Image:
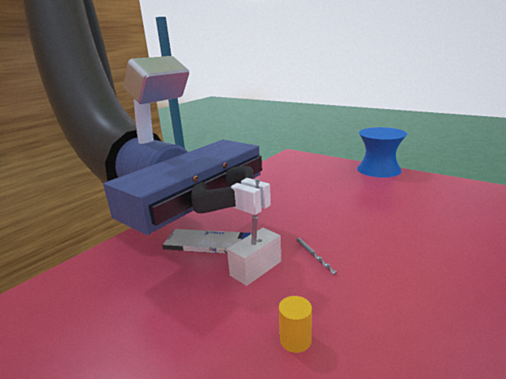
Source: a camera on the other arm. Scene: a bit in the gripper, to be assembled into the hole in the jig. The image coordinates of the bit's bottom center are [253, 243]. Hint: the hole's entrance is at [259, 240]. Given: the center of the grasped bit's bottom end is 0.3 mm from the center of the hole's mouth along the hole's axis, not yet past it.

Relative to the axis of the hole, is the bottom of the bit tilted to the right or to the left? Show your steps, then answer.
Bottom at [253, 243]
50 mm back along its center line: [256, 188]
If it were straight, that would be at [249, 187]
The difference has a component of 6.9 px to the right
At about 1.34 px/mm, that's 6.9 / 1.34 = 5.1 mm
Its rear end leans asin(5.1 / 50) = 6° that way, so its bottom points to the left
Answer: Left
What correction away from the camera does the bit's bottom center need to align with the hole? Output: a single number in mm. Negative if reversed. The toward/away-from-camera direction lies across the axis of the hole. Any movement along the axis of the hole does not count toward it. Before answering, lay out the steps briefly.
Bottom at [253, 243], hole at [259, 240]
Gap along the axis ≈ 0.3 mm
Pushed straight in, it lands at [253, 244]
Its miss has a component of 3.3 px nearer to the camera
Scale that way ≈ 0.68 px/mm
Offset = 3.3 / 0.68 = 4.9 mm
Answer: 4.9
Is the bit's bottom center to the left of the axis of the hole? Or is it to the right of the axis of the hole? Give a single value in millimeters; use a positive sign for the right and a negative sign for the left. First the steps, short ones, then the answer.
Bottom at [253, 243], hole at [259, 240]
Gap along the axis ≈ 0.3 mm
Pushed straight in, it lands at [253, 244]
Its miss has a component of 5.6 px to the left
Scale that way ≈ 1.23 px/mm
Offset = 5.6 / 1.23 = 4.6 mm
Answer: -4.6
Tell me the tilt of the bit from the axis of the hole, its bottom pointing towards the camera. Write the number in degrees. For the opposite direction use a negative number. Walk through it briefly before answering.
If it were straight, the bit would be seen about 57° from end-on
It's seen about 55° from end-on
Its rear end leans 57 - 55 = 2° nearer to the camera, so its bottom points further from the camera
Answer: -2
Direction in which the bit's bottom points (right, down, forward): [-0.05, 0.90, 0.44]
